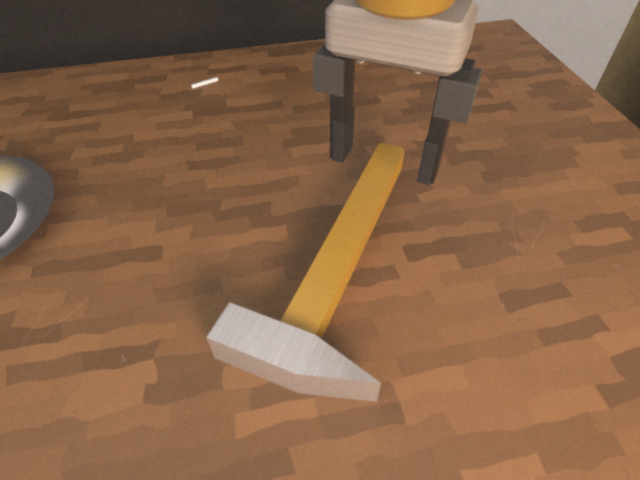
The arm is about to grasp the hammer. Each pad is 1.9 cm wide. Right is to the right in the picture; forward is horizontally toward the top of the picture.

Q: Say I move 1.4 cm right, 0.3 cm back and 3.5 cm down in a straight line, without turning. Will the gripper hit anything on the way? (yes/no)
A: yes
